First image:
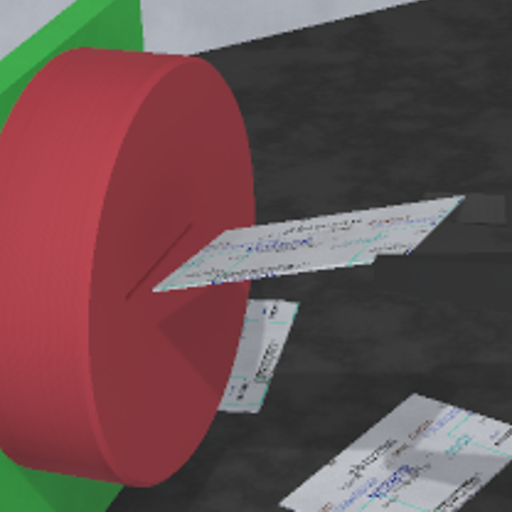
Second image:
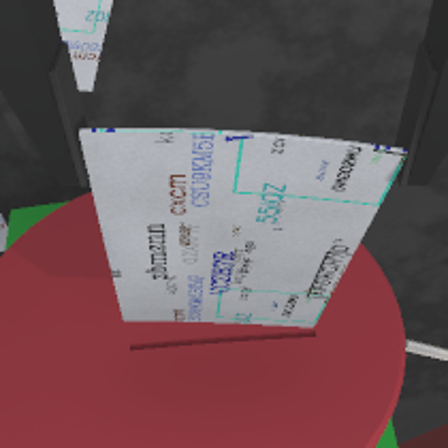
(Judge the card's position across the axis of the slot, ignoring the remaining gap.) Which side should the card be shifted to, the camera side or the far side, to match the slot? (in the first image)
The camera side, 1.3 mm.
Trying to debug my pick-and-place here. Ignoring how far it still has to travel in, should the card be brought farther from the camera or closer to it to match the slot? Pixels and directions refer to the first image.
Closer
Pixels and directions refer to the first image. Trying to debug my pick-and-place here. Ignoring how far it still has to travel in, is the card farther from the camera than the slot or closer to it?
Farther
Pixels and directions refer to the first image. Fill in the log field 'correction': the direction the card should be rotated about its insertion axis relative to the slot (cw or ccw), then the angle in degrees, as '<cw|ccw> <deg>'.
ccw 6
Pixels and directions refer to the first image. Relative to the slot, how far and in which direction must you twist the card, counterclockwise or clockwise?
Twist it 6° counterclockwise.
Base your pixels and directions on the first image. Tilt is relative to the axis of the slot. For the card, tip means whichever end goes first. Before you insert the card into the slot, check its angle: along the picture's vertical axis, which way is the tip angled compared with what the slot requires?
Down
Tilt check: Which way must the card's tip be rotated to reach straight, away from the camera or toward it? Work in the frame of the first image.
The tip must be rotated 8° toward the camera.
